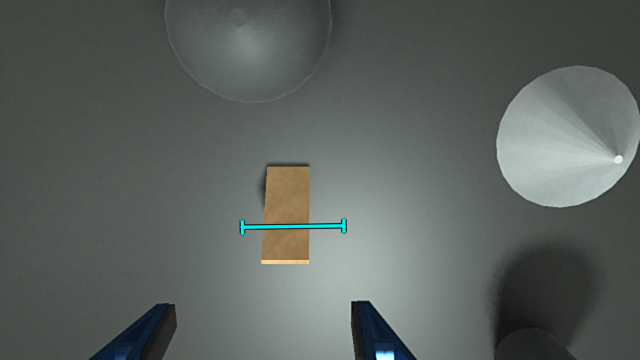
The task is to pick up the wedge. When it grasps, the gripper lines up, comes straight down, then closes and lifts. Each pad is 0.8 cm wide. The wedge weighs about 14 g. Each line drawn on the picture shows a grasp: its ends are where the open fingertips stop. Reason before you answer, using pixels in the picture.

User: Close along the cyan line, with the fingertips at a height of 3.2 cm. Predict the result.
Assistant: Open fingertips: [242, 227] and [343, 225]
Way in: clear.
The fingers overlap it by 0.4 cm from their tips.
Width at the pads: 2.2 cm
Once gripped, the pads press on it head-on.
Weight: about 14 g
Center of mass: [287, 217], 0.2 cm horizontally from the middle of where it's gripped
The pads can hold that.
Answer: It's held firmly, and lifts cleanly.
